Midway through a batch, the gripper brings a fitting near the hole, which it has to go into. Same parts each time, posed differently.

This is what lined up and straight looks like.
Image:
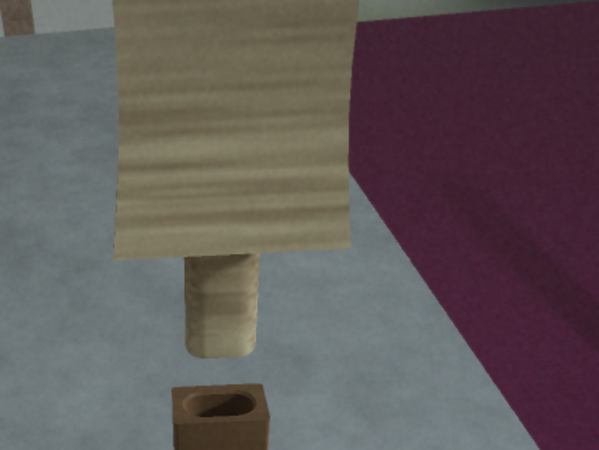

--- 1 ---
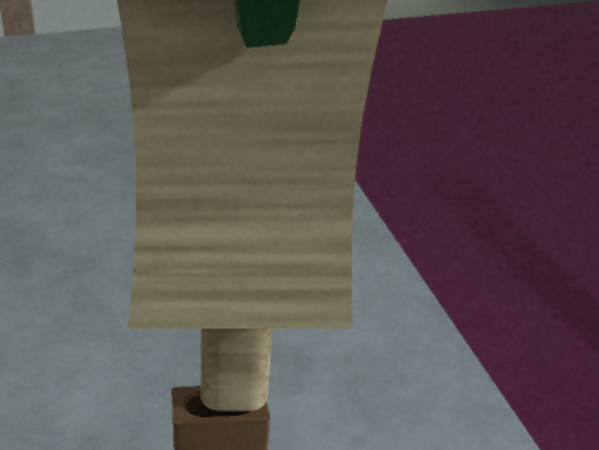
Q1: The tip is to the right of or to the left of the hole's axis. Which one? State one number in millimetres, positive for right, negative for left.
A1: 2

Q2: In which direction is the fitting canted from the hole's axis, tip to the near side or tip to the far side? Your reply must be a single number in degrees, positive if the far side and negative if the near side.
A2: 1

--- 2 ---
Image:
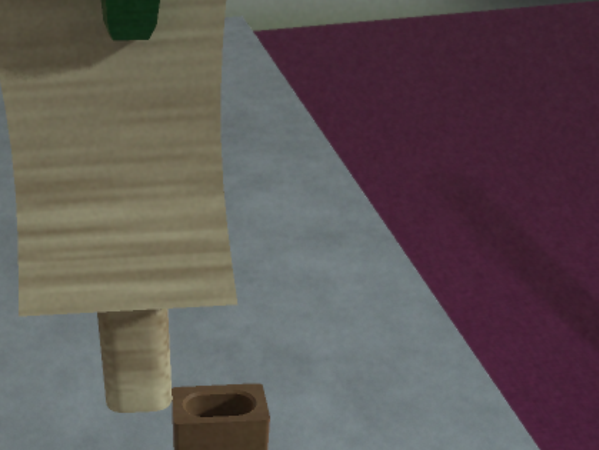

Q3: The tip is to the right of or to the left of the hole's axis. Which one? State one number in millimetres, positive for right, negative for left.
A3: -13

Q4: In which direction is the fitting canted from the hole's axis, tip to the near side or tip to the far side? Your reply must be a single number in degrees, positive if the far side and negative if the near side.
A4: -7

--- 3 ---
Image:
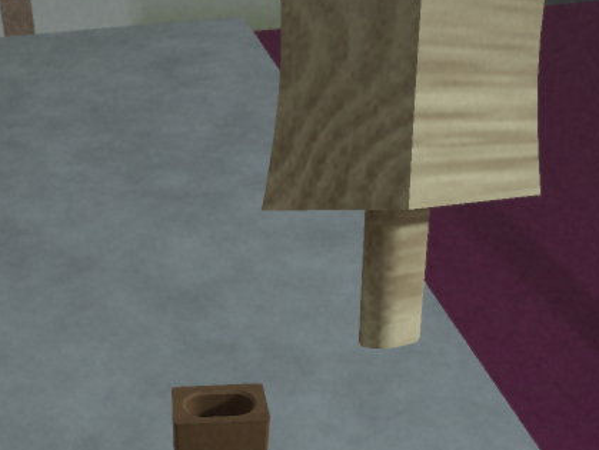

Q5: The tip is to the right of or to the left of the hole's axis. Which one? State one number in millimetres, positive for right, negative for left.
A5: 26

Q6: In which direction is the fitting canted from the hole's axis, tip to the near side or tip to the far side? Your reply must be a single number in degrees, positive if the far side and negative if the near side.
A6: -17

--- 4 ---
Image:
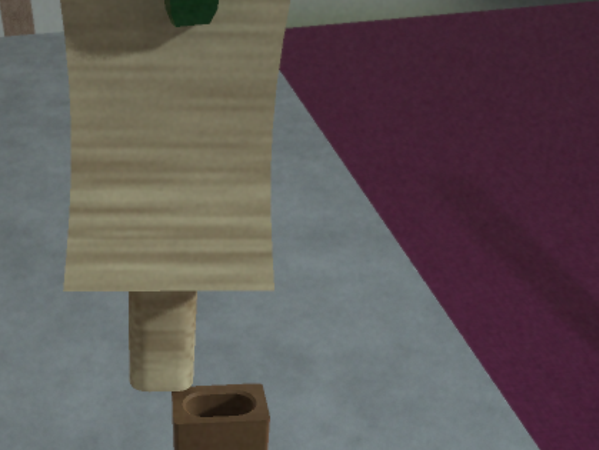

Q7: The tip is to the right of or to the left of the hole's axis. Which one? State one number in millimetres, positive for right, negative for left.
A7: -10

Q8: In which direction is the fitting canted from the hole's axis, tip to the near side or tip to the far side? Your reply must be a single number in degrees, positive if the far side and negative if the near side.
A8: -6
